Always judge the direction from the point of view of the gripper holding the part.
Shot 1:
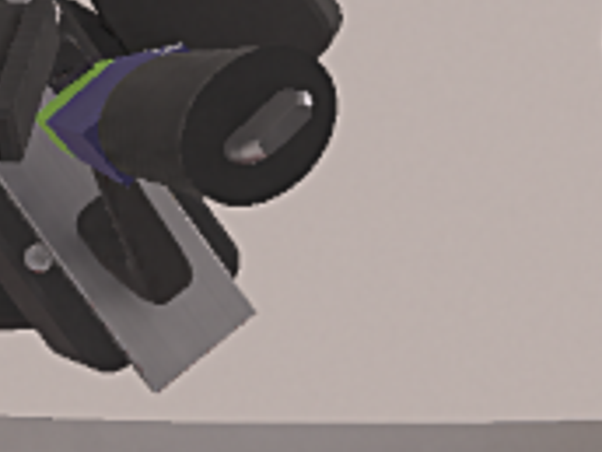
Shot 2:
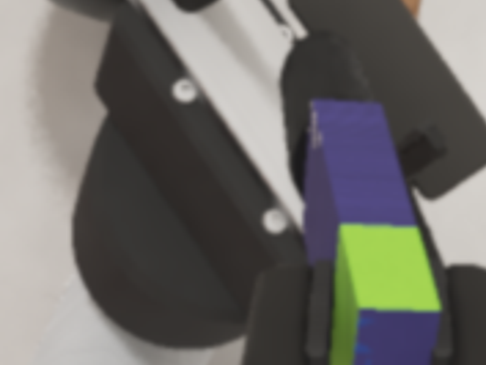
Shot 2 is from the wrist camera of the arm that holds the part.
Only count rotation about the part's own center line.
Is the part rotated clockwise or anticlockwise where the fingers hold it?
Clockwise
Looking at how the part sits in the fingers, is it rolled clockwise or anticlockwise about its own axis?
Clockwise
